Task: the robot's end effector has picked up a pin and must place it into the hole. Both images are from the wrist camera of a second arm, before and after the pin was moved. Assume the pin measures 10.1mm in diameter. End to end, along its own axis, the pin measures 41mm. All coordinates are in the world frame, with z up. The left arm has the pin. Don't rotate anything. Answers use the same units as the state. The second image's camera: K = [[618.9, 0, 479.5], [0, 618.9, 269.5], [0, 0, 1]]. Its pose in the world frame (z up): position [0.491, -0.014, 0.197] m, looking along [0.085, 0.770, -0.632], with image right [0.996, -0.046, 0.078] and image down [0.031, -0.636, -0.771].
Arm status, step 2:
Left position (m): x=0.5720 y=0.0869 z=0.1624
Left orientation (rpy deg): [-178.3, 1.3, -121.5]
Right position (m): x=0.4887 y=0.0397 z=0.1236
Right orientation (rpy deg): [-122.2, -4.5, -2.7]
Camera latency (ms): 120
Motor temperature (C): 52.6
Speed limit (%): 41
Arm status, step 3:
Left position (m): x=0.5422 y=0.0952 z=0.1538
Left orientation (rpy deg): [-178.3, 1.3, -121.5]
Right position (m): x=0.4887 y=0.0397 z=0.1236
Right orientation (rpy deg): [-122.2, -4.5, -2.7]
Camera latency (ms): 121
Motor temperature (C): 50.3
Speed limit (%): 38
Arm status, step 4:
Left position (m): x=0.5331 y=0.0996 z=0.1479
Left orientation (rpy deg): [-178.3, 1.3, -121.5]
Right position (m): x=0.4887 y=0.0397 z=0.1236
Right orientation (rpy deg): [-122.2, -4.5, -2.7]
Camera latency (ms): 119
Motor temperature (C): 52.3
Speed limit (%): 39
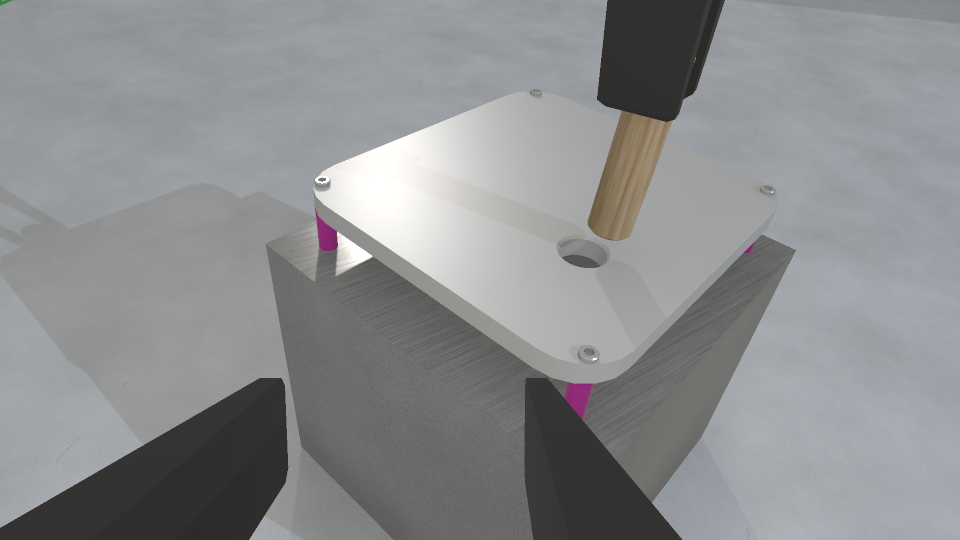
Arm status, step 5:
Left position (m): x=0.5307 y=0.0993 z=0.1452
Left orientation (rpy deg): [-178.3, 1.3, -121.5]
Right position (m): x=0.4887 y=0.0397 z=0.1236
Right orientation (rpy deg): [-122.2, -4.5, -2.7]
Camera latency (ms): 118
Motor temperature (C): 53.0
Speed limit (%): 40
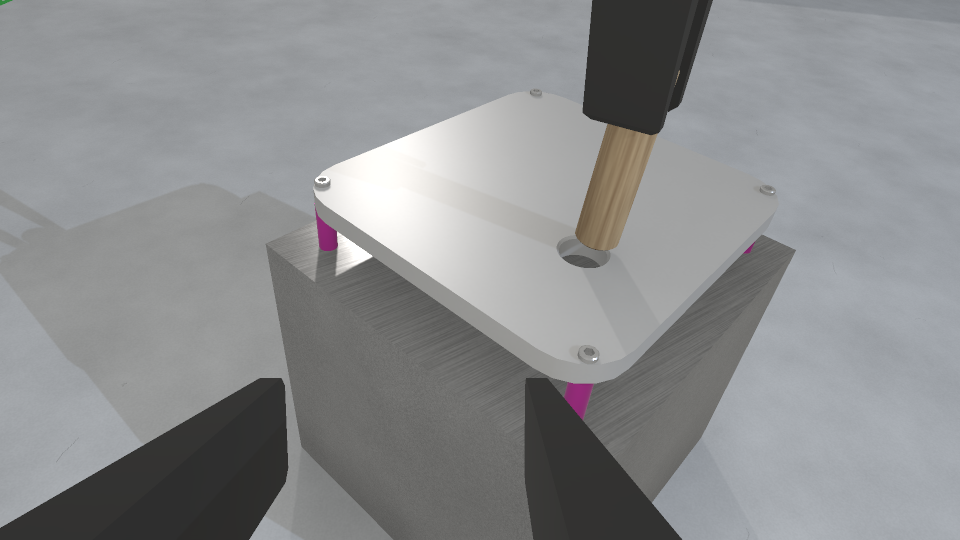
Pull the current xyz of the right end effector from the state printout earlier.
x=0.4887 y=0.0397 z=0.1236

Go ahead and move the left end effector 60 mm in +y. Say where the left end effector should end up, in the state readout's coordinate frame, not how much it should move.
x=0.5307 y=0.1593 z=0.1452
